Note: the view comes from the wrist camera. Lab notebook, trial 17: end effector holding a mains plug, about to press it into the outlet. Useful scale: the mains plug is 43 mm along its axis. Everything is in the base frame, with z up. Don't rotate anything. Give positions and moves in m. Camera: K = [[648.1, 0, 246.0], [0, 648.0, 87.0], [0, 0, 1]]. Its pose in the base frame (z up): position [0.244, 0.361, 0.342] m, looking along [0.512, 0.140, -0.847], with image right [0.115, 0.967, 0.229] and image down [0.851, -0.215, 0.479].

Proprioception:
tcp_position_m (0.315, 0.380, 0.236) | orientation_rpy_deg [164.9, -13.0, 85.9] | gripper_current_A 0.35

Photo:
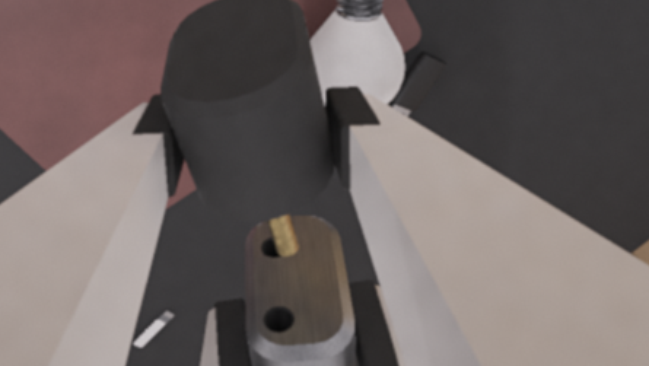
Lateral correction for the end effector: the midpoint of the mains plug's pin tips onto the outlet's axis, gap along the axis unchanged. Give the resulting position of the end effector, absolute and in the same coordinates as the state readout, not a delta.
(0.315, 0.376, 0.241)

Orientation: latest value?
[164.9, -13.0, 85.9]
